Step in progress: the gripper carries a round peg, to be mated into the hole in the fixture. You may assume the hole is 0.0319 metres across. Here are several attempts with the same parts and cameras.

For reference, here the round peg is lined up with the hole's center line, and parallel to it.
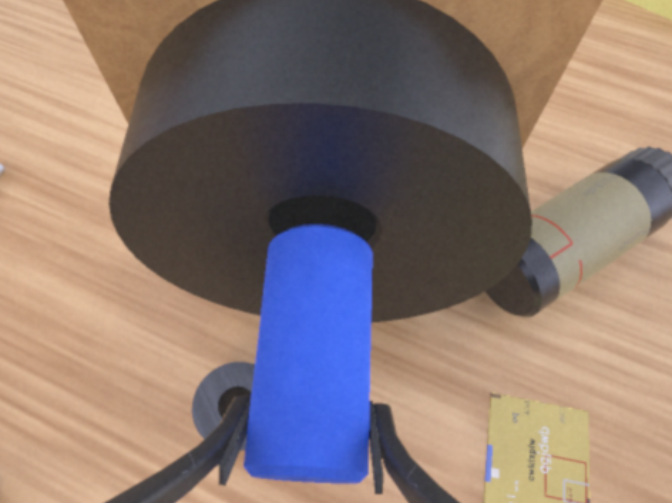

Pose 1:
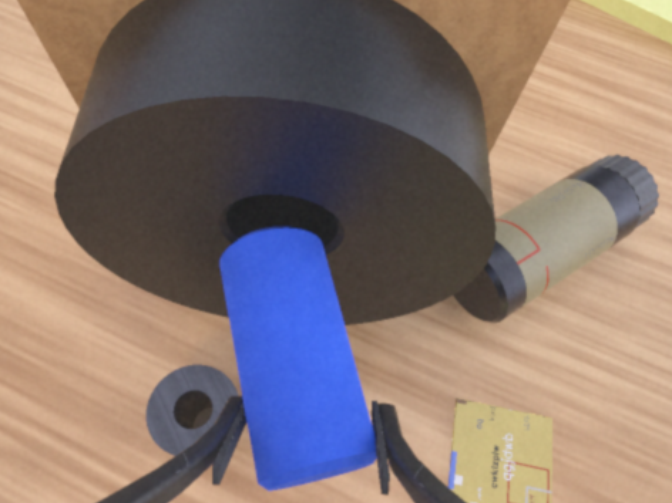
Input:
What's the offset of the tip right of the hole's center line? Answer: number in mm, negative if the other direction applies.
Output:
-2.5
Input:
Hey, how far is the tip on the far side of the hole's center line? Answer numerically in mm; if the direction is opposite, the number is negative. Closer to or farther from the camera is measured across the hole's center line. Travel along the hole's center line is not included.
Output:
+4.9
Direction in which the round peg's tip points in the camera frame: [-0.23, -0.89, 0.39]

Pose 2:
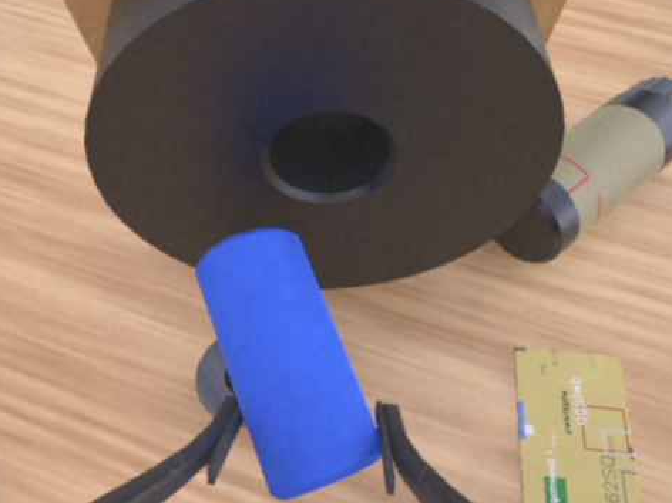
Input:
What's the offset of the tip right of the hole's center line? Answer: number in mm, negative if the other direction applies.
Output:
-22.4
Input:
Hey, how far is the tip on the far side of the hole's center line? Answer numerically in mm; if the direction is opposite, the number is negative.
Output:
+16.8
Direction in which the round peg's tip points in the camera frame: [-0.37, -0.90, 0.25]

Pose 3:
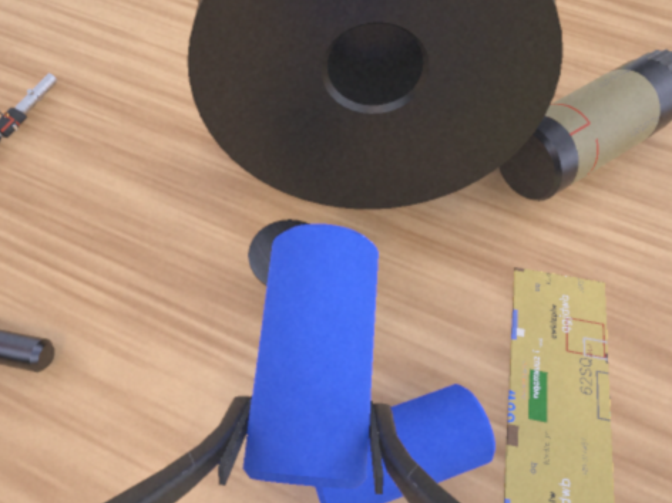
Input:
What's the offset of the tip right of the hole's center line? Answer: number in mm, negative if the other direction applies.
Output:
-12.8
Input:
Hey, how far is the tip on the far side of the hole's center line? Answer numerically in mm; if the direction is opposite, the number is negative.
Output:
+3.2
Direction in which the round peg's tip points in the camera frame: [0.09, -0.94, 0.32]

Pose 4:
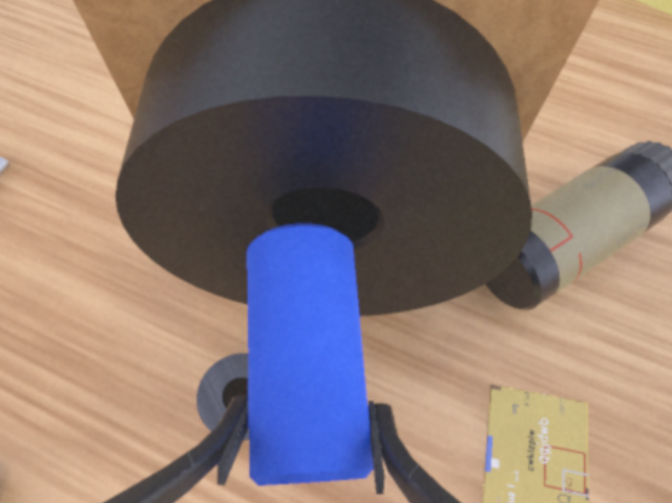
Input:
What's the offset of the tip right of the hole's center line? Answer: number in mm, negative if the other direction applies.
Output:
-6.7
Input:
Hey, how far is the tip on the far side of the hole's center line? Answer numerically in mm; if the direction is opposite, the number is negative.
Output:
-2.9
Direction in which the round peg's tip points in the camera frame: [-0.06, -0.94, 0.35]

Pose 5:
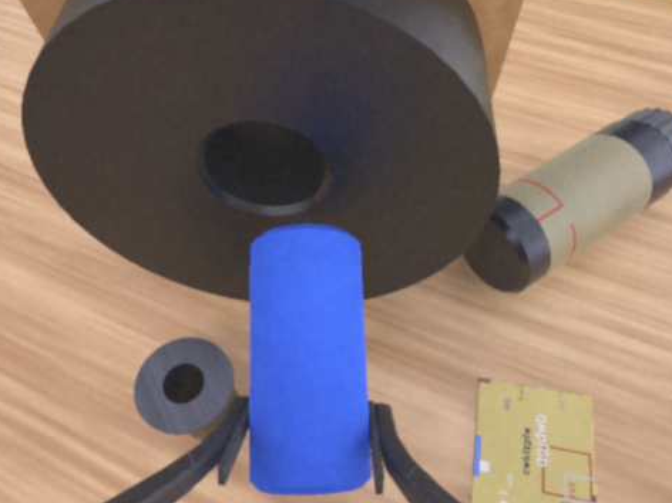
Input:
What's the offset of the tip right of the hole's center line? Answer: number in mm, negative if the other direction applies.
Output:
+13.1
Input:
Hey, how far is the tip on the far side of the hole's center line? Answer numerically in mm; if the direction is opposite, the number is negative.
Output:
+10.8
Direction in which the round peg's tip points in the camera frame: [-0.03, -0.97, 0.23]
